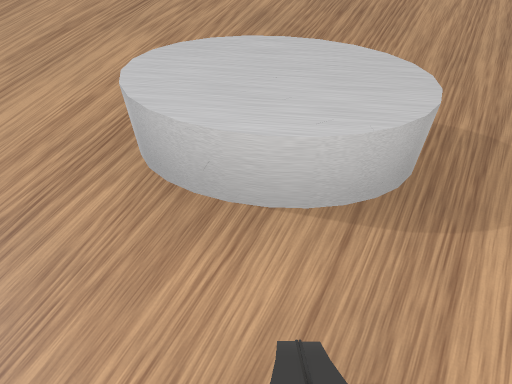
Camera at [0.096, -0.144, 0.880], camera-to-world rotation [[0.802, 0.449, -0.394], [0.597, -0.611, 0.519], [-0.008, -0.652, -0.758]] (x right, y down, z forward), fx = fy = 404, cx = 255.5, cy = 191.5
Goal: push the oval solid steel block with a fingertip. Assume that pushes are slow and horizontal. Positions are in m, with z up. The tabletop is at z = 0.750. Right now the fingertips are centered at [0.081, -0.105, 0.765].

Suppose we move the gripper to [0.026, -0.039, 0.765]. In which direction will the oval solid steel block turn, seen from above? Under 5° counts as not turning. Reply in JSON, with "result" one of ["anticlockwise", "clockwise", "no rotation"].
{"result": "no rotation"}

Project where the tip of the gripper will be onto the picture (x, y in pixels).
[273, 143]

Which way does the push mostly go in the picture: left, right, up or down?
up

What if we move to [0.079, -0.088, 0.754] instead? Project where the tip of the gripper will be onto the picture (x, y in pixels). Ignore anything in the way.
[316, 316]
